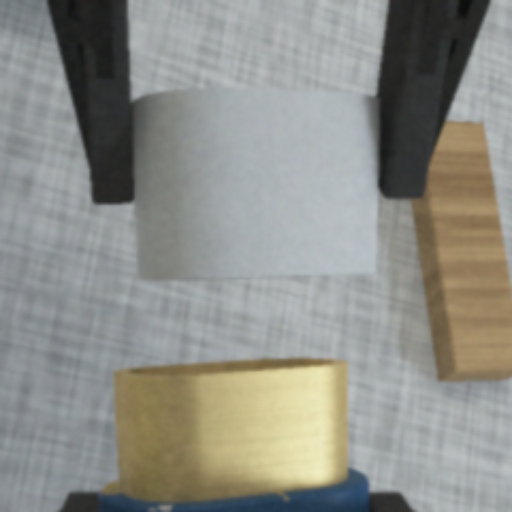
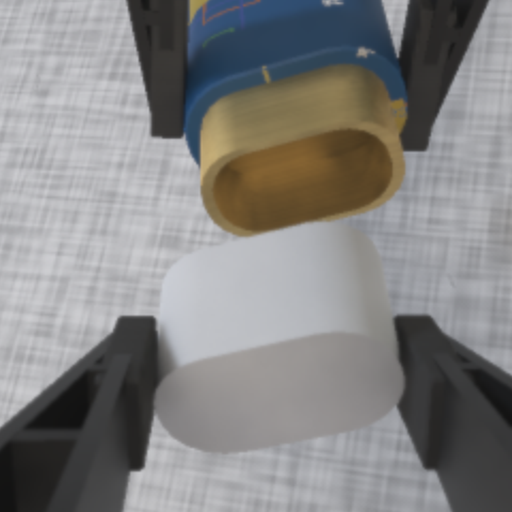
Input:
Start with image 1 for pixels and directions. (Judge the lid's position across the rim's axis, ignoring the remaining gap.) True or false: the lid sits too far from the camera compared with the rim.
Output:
True
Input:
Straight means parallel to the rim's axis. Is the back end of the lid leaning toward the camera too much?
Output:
Yes
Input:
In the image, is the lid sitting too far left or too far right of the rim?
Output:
Right
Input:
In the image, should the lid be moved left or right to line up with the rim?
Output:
Left
